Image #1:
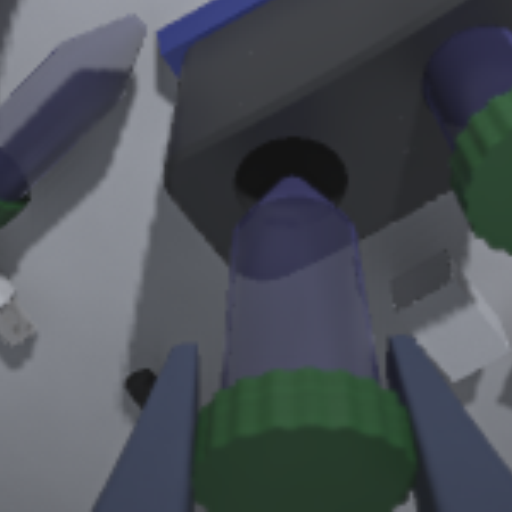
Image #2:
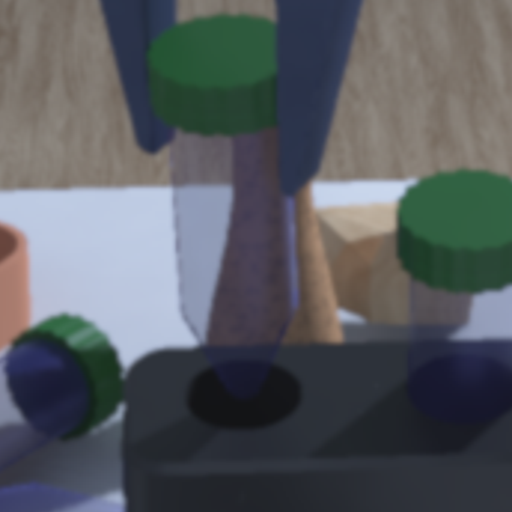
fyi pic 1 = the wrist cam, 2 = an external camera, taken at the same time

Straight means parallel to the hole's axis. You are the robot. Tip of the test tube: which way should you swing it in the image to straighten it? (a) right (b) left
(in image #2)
b
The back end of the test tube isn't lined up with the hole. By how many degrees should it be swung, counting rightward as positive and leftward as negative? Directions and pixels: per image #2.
+2°
